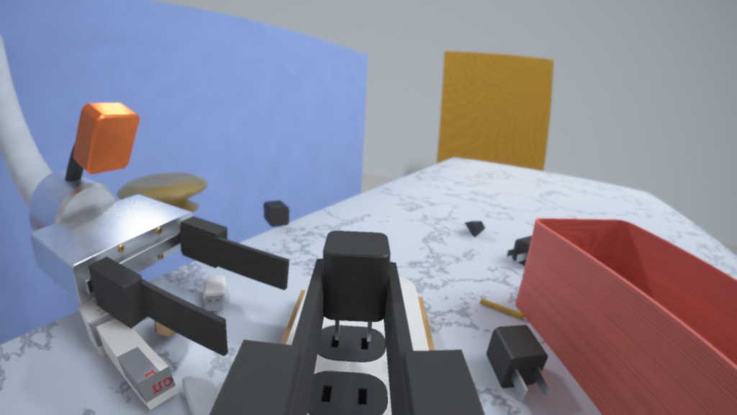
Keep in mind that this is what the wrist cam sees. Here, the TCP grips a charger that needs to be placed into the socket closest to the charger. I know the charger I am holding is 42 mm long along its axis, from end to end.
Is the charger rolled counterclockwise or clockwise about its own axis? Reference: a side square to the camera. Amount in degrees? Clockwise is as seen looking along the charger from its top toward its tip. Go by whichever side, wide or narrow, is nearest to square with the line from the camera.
0.0°

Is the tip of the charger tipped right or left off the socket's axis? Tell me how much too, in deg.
0.0°

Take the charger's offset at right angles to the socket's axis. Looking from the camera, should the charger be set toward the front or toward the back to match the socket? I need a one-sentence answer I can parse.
It should be set toward the back.

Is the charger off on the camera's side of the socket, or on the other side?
the camera's side
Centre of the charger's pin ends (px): (353, 336)
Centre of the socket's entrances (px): (349, 342)
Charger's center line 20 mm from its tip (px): (354, 295)
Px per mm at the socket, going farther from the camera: 1.5
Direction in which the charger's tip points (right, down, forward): [-0.05, 0.95, 0.29]
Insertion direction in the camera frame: [-0.05, 0.96, 0.29]
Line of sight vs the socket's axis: 50.3°
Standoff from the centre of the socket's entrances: 0.0074 m
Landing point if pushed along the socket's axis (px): (352, 350)
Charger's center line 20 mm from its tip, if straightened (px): (354, 295)
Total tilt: 0.3°
